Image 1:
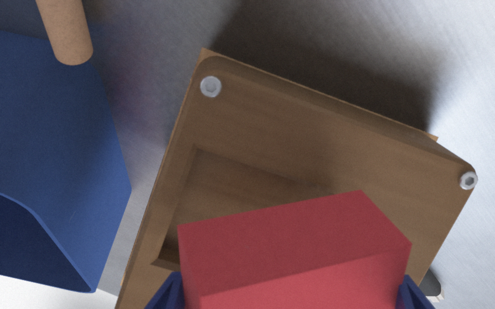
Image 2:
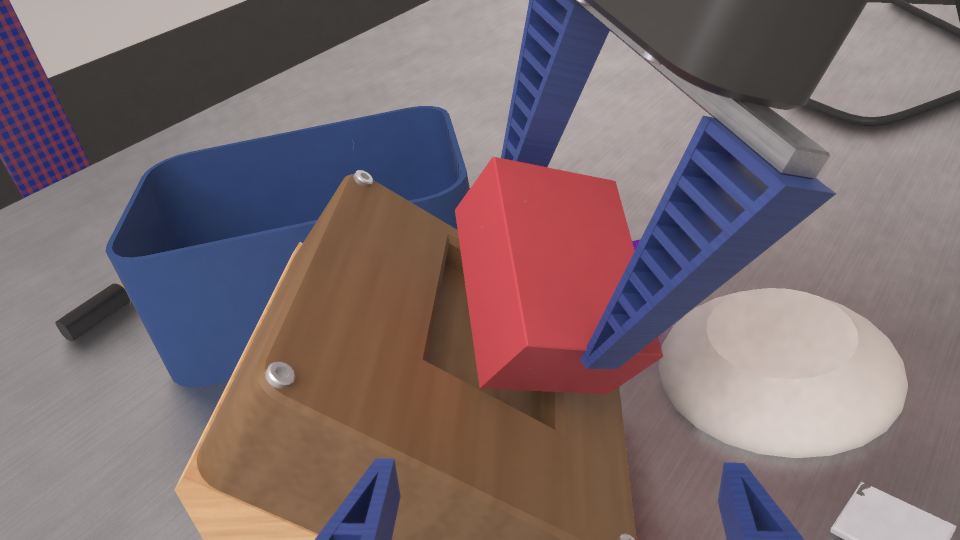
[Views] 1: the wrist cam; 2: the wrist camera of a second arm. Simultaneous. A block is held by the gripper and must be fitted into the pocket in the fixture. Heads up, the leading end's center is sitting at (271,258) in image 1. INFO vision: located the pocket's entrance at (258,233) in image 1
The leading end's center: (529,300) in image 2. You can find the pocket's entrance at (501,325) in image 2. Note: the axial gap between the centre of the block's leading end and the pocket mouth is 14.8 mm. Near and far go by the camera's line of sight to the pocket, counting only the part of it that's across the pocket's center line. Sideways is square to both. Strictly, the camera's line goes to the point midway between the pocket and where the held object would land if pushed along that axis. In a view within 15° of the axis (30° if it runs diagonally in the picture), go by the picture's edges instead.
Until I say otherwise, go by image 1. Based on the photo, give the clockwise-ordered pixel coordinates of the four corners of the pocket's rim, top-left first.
(197,149), (362,205), (311,305), (156,261)
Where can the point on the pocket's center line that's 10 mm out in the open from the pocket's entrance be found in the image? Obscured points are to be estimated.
(261,248)
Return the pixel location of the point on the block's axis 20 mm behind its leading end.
(296,304)
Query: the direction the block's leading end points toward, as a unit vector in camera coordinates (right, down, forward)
[-0.32, -0.49, 0.81]
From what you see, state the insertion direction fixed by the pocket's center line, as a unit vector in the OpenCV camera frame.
[-0.07, -0.33, 0.94]
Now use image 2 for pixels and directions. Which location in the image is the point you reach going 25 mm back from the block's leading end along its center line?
(572,258)
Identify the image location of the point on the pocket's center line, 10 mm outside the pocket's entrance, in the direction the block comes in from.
(520,305)
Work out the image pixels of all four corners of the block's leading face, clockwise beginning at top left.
(455,212), (569,229), (605,393), (480,387)
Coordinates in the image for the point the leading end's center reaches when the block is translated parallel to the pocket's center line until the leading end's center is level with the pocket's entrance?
(501,331)
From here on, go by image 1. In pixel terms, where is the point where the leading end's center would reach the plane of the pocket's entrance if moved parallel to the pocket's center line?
(266,235)
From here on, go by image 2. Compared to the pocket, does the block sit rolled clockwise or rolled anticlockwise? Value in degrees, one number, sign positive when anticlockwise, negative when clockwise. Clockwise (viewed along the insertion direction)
23
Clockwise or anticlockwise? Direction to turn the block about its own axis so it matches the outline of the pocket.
clockwise
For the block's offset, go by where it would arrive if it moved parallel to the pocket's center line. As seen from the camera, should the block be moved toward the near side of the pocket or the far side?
far
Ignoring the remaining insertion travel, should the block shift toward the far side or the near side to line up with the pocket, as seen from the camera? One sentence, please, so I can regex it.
It should shift toward the far side.
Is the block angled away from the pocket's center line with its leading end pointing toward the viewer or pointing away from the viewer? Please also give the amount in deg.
away, 18°
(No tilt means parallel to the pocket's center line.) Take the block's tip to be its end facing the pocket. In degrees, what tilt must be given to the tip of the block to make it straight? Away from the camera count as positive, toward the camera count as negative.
-18°
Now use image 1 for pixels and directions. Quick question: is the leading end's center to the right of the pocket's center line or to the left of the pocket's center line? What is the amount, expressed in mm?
right, 2.4 mm
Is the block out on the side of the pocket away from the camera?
Yes
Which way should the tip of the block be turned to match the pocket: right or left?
Right
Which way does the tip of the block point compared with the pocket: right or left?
Left
